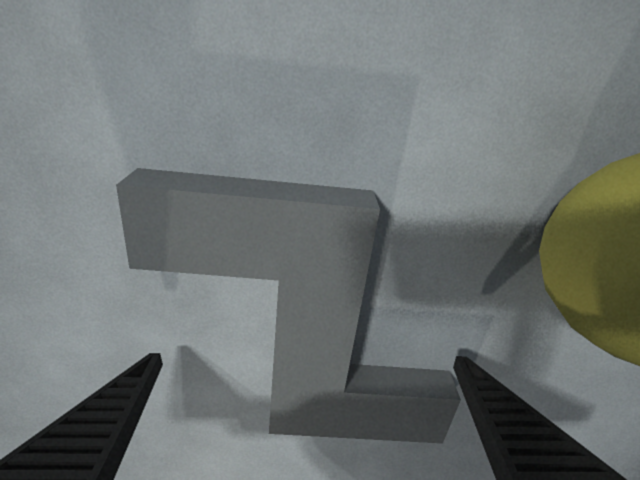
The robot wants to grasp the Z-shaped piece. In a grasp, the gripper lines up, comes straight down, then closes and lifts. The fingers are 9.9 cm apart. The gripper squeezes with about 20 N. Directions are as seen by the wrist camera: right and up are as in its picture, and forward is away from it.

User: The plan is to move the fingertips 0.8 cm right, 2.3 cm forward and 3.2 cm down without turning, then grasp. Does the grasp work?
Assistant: No
